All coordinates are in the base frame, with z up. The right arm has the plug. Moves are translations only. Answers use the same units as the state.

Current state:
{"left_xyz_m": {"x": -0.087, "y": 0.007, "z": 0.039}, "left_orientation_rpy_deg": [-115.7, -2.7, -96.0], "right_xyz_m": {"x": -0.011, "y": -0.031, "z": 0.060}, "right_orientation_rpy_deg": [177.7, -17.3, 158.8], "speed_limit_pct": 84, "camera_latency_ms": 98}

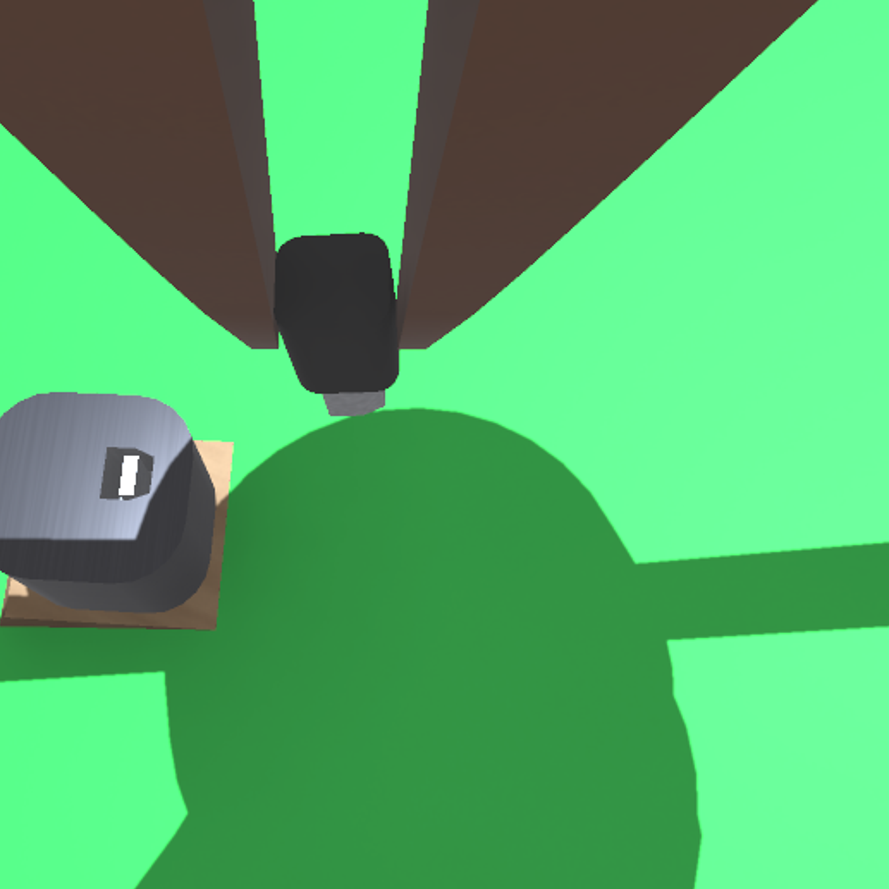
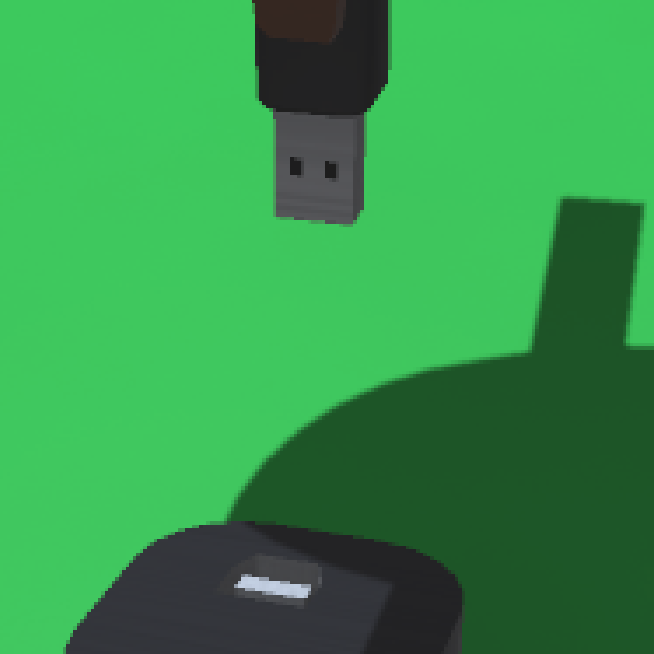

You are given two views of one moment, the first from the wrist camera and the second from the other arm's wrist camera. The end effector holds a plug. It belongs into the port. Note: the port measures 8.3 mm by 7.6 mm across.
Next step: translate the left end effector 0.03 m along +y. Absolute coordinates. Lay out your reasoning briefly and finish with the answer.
Now at {"x": -0.087, "y": 0.007, "z": 0.039}
Move by {"x": 0.000, "y": 0.030, "z": 0.000}
x: -0.087 + 0.000 = -0.087
y: 0.007 + 0.030 = 0.037
z: 0.039 + 0.000 = 0.039
=> {"x": -0.087, "y": 0.037, "z": 0.039}
